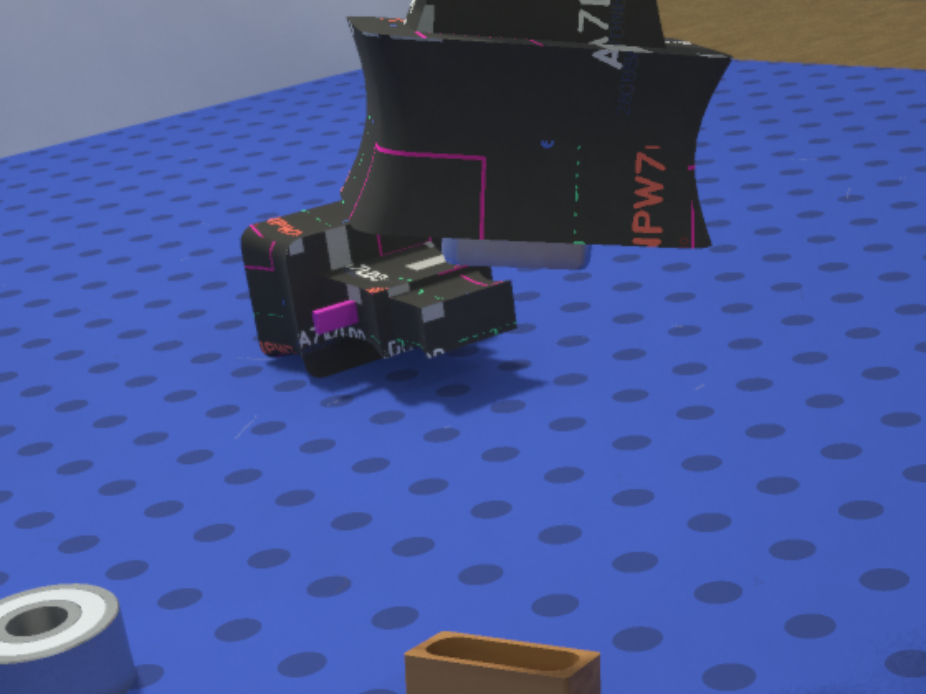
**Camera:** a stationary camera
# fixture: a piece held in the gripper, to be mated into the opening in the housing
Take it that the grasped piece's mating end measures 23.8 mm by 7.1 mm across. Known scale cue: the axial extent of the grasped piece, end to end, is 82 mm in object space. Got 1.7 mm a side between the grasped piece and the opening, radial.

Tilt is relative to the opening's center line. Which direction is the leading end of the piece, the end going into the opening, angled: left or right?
left

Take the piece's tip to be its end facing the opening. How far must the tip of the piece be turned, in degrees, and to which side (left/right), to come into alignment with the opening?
5.5 degrees, right

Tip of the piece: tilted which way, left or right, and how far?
5.5° to the left

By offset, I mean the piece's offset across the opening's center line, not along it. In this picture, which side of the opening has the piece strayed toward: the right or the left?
It has strayed toward the right.

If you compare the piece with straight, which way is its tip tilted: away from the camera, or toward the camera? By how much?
Away from the camera, 6.3 degrees

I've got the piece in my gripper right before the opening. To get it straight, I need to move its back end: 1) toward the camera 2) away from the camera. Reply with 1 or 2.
2

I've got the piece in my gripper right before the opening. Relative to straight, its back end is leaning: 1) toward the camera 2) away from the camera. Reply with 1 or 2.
1
